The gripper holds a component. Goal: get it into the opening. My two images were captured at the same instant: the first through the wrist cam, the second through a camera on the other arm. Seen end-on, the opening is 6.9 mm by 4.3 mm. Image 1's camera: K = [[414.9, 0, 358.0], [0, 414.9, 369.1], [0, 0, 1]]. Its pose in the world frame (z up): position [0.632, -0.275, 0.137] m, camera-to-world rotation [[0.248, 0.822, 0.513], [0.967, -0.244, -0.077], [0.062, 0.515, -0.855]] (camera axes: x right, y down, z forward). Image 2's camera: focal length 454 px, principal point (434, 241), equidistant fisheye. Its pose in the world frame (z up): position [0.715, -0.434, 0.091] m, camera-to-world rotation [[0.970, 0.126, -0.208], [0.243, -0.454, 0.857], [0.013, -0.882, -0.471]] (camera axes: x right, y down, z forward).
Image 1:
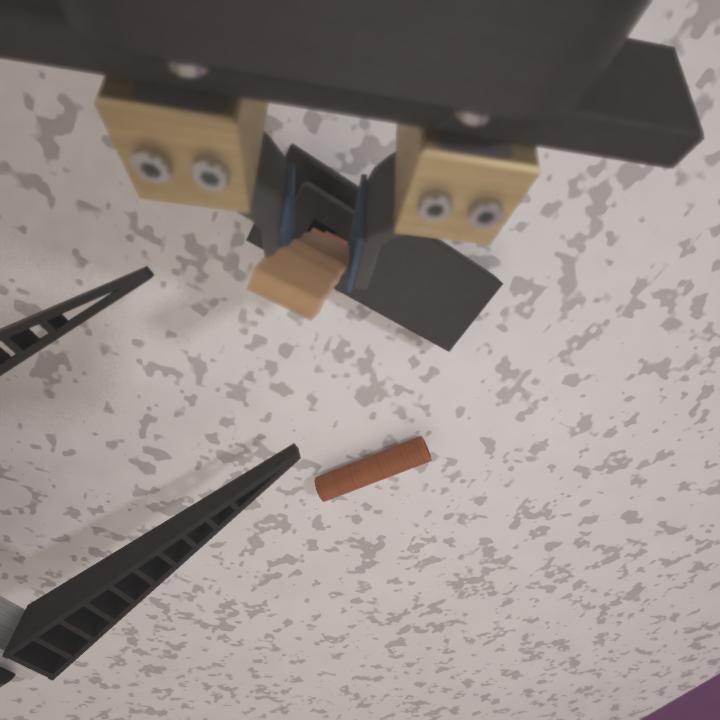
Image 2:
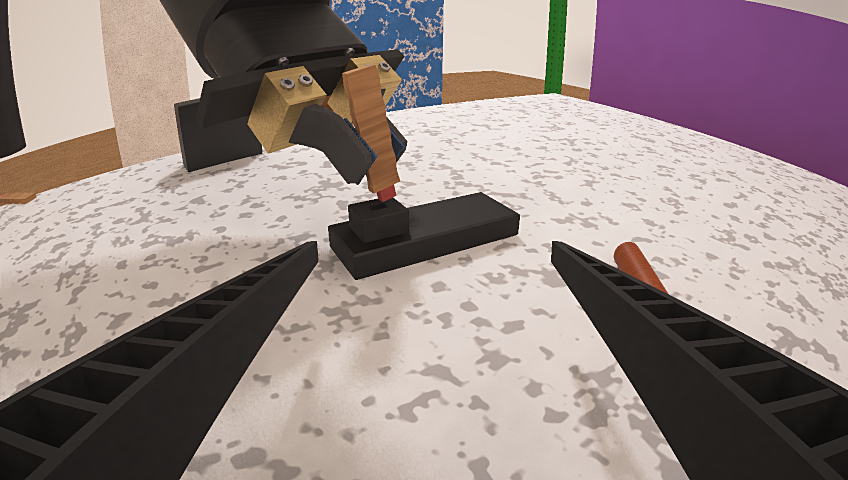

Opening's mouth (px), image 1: (321, 232)
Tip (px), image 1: (334, 242)
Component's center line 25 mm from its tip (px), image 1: (316, 261)
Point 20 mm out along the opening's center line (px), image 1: (319, 252)
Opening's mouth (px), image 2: (378, 207)
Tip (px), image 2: (387, 197)
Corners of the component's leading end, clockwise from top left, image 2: (378, 199), (391, 193), (396, 195), (382, 202)
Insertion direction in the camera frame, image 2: [-0.01, 0.88, 0.47]
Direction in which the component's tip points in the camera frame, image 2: [0.15, 0.82, 0.56]
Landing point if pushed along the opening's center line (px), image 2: (387, 204)
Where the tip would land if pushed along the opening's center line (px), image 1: (334, 240)
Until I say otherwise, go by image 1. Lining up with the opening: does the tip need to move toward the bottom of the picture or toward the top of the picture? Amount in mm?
2.1 mm up
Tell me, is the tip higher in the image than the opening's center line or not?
No
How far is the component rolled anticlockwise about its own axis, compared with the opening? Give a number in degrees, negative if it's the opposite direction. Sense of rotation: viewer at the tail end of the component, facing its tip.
6
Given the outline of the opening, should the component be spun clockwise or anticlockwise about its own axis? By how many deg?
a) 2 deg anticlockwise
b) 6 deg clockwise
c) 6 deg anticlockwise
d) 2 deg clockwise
b
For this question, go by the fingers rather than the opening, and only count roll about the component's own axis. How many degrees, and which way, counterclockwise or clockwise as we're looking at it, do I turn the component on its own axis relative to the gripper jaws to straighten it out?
18 degrees counterclockwise
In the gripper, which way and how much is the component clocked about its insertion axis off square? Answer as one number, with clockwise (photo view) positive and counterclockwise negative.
18°
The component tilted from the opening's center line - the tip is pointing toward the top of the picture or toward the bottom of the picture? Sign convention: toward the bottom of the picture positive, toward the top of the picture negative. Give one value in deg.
5
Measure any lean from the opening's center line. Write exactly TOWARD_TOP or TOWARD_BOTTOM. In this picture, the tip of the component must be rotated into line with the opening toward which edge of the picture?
TOWARD_TOP
